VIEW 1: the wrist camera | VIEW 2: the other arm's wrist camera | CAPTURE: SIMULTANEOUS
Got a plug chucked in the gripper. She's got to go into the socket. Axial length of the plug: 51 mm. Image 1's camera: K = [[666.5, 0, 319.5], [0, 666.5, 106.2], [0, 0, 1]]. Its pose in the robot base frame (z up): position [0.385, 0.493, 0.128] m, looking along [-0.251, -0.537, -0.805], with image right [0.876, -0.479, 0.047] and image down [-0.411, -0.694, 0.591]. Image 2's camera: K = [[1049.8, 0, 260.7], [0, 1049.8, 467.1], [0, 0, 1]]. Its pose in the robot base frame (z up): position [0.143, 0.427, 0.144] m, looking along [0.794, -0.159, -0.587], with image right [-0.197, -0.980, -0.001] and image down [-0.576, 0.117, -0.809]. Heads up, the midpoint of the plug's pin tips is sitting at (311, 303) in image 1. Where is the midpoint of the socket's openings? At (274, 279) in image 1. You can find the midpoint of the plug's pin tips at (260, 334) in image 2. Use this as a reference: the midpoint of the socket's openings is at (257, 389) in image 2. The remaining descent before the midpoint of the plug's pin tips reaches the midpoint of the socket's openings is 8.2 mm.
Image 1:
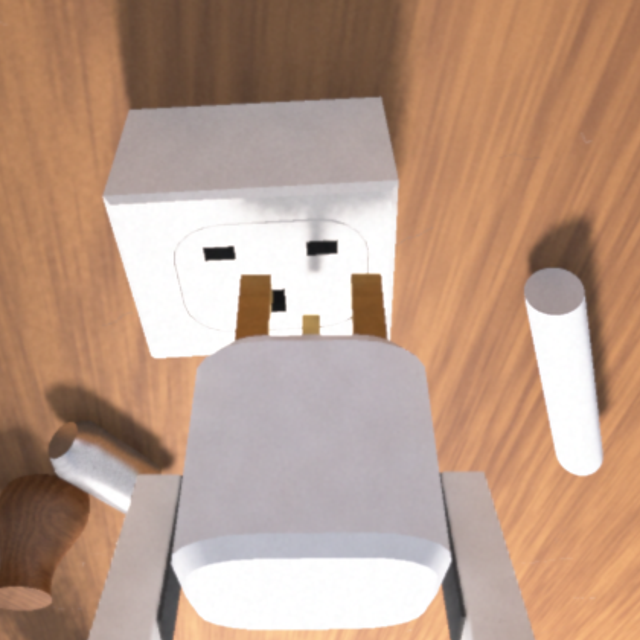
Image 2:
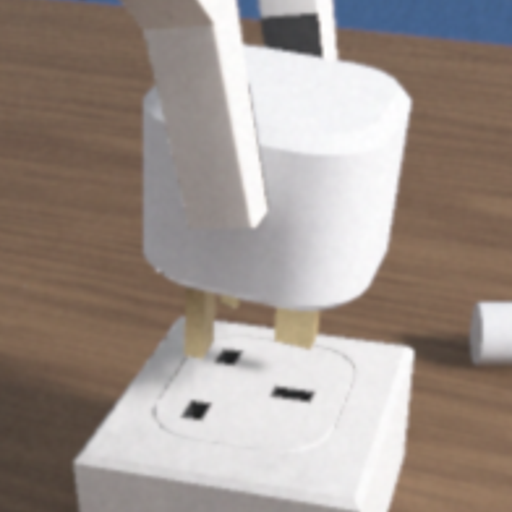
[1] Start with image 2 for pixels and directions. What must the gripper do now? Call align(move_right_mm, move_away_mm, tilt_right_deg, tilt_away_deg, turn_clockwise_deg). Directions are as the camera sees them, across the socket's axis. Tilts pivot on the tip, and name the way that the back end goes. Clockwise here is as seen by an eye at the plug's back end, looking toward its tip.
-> align(-0.6, -8.2, -4, 3, -2)
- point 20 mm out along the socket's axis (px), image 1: (273, 360)
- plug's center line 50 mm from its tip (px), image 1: (311, 587)
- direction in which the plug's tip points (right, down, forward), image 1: [-0.01, -0.66, 0.75]
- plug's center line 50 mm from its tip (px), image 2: (280, 94)
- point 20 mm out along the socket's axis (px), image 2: (256, 301)
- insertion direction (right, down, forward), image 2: [0.00, 0.81, 0.59]
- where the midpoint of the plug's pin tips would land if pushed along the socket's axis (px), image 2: (260, 368)
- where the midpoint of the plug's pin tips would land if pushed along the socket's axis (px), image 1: (309, 272)
